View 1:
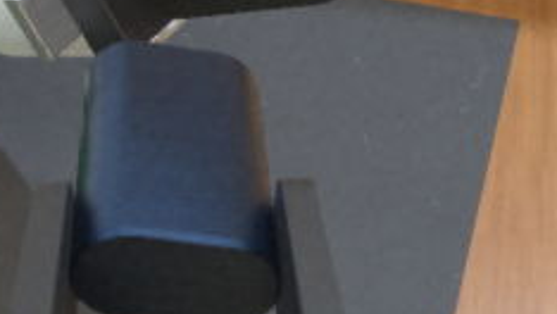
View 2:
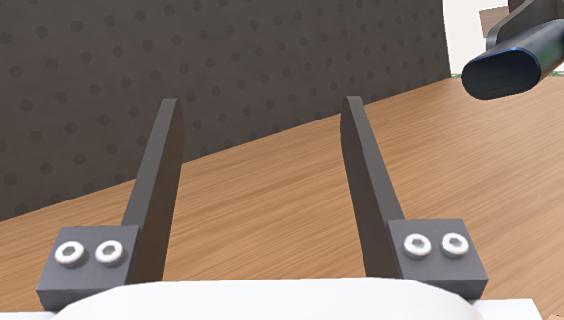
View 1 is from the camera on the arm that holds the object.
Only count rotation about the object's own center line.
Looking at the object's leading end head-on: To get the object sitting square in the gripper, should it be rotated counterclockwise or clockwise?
Clockwise

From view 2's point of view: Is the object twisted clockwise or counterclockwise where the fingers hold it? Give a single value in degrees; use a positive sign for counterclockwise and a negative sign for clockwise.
+10
